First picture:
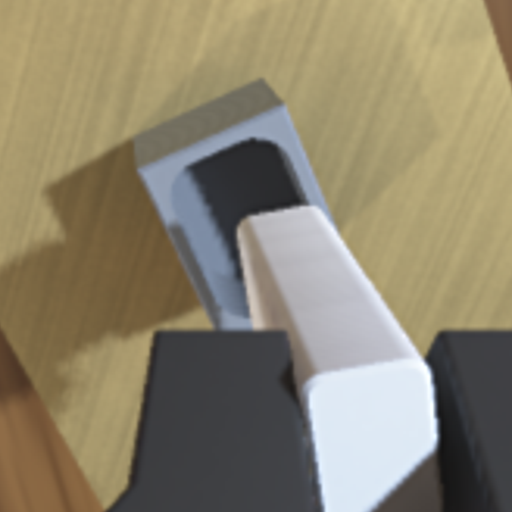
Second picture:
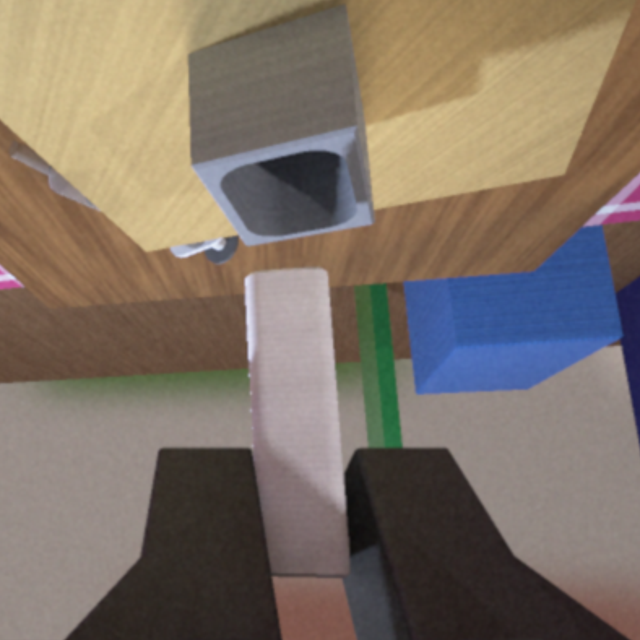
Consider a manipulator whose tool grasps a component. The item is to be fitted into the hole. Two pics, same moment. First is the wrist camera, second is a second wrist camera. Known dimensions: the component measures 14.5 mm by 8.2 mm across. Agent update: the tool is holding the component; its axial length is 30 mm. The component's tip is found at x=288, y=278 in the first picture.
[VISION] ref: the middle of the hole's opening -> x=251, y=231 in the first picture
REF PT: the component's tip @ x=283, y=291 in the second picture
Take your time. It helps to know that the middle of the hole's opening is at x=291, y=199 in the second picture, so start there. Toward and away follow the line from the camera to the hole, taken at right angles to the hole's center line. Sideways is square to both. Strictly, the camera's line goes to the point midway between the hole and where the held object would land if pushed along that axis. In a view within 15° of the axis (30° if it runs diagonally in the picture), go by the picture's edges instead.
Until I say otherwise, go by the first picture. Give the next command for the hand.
Turn the component 13.8° anticlockwise, as seen from its rear end. Then guide it straight in.

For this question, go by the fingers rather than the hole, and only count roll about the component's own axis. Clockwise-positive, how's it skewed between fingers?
-11.5°

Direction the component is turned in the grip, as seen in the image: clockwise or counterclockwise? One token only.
counterclockwise
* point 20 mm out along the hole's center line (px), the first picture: x=287, y=313
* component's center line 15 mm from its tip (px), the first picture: x=323, y=354
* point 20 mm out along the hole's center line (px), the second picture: x=302, y=365
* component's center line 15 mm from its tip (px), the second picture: x=291, y=424
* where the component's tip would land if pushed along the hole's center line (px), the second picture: x=277, y=197
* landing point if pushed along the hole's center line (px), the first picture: x=267, y=235

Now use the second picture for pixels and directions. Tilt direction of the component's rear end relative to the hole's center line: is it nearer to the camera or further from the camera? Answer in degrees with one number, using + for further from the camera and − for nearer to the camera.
0.0

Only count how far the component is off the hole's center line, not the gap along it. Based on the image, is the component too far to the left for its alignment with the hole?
Yes

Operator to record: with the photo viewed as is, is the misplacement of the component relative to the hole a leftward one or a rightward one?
Leftward
